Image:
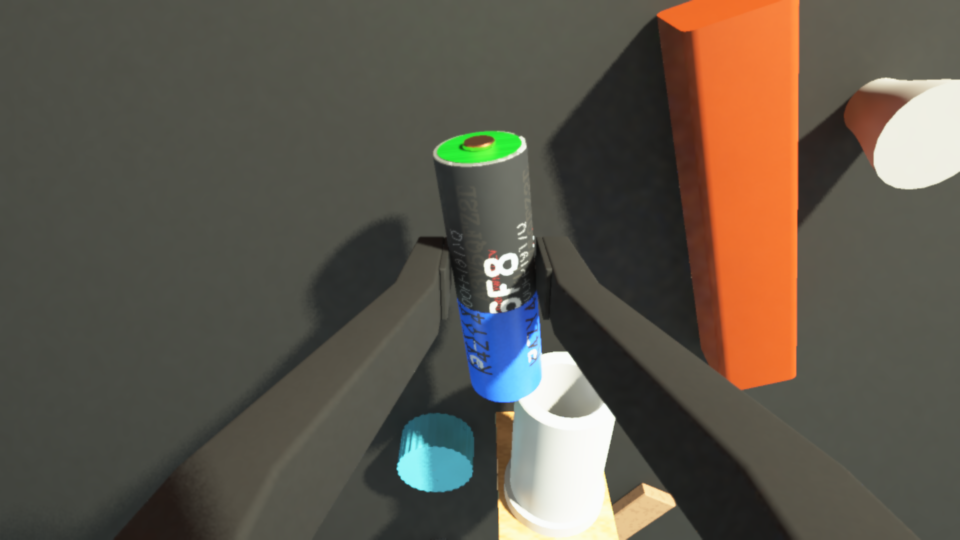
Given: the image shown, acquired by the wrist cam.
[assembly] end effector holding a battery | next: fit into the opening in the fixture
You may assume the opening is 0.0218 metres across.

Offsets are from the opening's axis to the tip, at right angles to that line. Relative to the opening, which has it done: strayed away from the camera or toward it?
toward
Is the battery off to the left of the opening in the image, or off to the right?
It's off to the left.
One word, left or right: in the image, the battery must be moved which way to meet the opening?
right
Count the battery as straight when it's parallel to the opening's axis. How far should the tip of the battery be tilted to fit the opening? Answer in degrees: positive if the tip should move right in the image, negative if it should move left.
-7°
